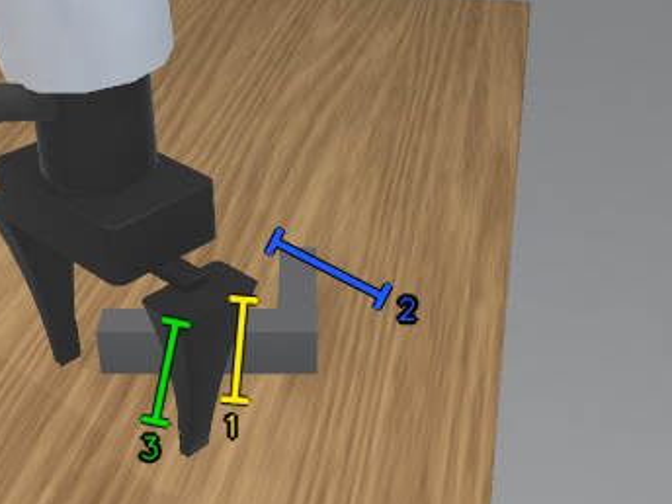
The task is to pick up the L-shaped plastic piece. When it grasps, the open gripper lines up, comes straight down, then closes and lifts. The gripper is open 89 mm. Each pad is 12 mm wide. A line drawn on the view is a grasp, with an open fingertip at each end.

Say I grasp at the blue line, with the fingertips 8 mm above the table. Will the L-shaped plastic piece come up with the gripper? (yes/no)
no
